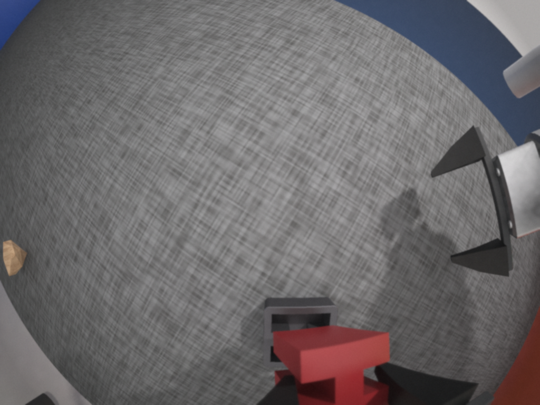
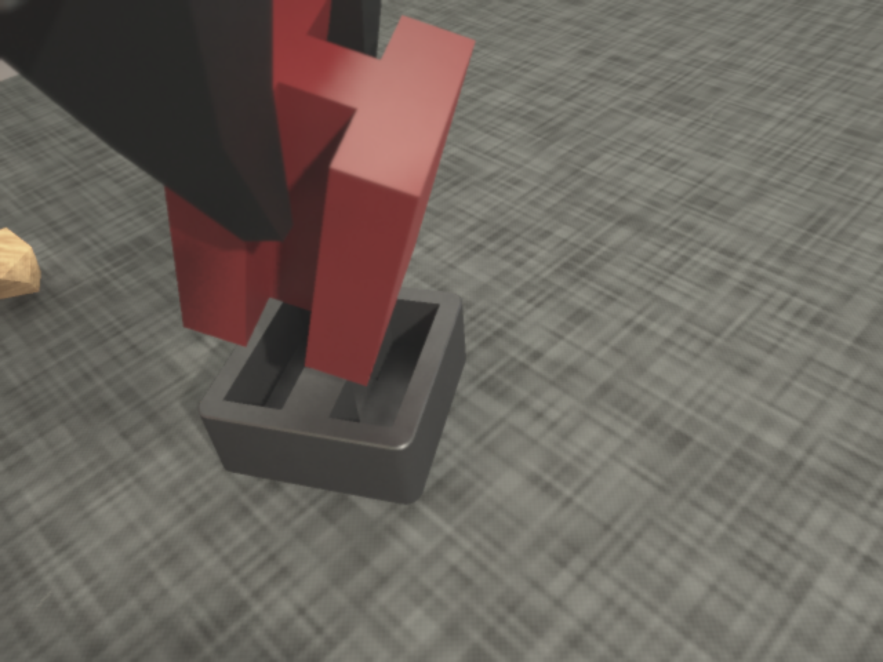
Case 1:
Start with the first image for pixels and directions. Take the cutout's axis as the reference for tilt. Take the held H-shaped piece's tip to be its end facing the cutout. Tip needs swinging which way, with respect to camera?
Toward the camera.
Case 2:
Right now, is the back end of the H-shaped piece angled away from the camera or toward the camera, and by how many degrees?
Toward the camera, 17 degrees
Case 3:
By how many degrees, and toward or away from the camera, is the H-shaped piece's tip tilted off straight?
17 degrees, away from the camera.
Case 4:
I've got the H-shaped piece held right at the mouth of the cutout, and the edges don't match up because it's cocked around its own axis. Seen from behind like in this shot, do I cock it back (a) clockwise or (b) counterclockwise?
a
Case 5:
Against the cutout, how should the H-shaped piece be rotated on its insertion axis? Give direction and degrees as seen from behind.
Clockwise 2°
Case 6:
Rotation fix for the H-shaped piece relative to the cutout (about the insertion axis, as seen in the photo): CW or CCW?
CW
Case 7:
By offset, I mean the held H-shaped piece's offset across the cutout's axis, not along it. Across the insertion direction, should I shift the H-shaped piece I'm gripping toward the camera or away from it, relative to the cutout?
I should shift it toward the camera.
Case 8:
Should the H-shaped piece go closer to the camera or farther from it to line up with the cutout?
Closer
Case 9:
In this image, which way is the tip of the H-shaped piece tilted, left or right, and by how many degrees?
Left, 14 degrees
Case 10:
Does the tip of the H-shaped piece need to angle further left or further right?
Further right
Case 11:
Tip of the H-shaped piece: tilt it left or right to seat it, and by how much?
Right by 14°
